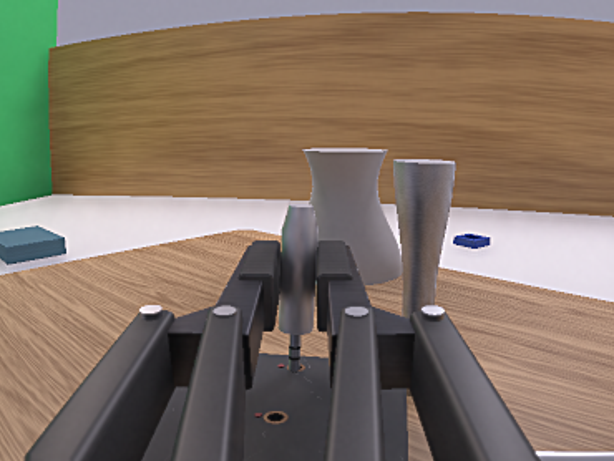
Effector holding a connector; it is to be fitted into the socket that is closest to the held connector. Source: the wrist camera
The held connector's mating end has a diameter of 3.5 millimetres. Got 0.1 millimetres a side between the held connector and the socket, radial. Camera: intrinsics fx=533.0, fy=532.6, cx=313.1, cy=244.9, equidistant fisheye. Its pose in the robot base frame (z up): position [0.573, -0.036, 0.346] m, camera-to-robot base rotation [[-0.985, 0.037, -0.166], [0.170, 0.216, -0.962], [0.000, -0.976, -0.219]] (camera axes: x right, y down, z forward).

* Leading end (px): (294, 370)
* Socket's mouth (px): (295, 367)
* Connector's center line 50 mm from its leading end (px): (300, 208)
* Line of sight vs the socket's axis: 64°
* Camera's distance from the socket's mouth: 16.7 cm
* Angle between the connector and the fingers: 94°
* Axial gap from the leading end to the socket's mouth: 0 mm
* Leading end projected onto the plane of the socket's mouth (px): (294, 371)
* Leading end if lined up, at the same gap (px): (295, 367)
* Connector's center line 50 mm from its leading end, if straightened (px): (292, 208)

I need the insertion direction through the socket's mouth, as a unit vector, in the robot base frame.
[0.00, 0.00, -1.00]

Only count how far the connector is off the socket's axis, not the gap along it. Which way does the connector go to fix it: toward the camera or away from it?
Away from the camera, 2 mm.

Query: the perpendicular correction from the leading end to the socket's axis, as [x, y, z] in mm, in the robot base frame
[-0.9, -2.4, 0.0]

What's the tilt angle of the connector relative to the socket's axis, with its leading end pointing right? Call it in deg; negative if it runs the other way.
-3

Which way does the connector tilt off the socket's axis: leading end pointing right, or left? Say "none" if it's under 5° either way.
none
